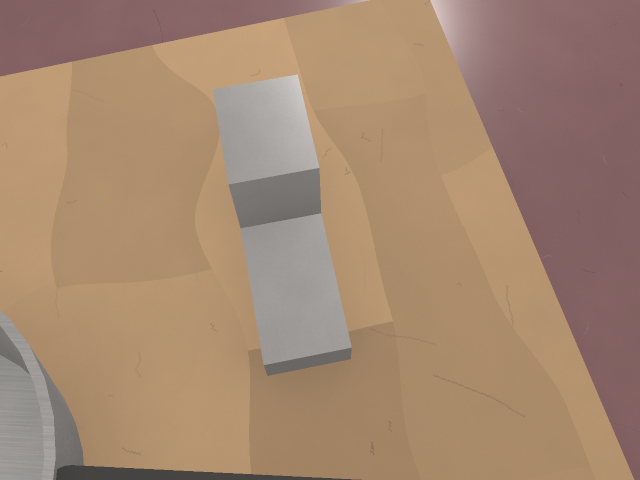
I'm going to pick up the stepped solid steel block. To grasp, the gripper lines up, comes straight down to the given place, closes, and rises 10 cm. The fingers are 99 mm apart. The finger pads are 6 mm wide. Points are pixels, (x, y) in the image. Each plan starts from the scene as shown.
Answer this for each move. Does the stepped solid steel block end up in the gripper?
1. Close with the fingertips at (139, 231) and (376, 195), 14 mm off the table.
Yes
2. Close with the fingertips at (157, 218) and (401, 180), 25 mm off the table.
Yes
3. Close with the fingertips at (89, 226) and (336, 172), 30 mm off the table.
Yes
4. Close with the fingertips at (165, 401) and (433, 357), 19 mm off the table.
No
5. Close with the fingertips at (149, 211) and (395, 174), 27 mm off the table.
Yes
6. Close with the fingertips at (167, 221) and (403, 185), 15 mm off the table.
Yes
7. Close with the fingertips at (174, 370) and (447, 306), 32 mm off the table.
No
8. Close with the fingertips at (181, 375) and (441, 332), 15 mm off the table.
No
